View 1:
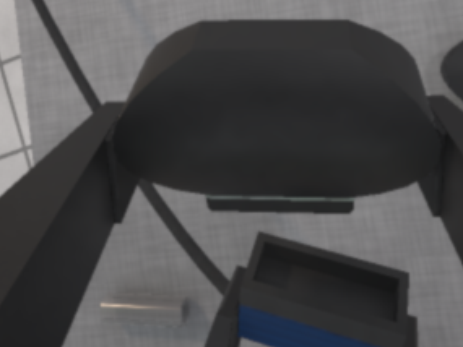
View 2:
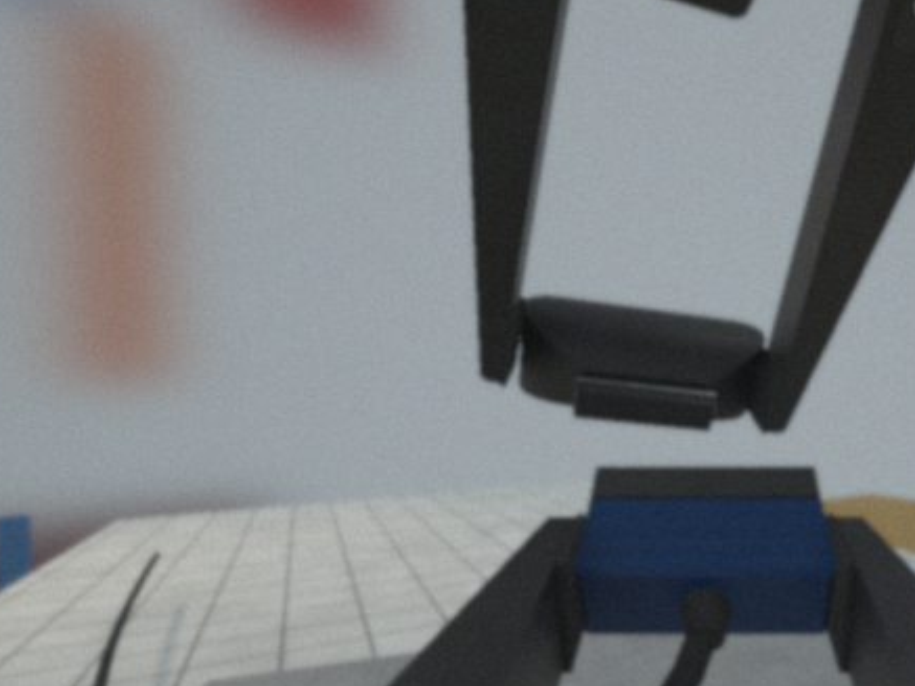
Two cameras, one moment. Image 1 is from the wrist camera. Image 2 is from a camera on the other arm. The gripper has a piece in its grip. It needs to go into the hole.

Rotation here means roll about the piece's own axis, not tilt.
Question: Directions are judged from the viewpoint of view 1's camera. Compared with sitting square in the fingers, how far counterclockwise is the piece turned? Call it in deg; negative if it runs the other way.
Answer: -4
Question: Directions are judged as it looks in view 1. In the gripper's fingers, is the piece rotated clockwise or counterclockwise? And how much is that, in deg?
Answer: clockwise, 4°
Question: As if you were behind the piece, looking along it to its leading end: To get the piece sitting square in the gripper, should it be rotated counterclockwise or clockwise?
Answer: counterclockwise
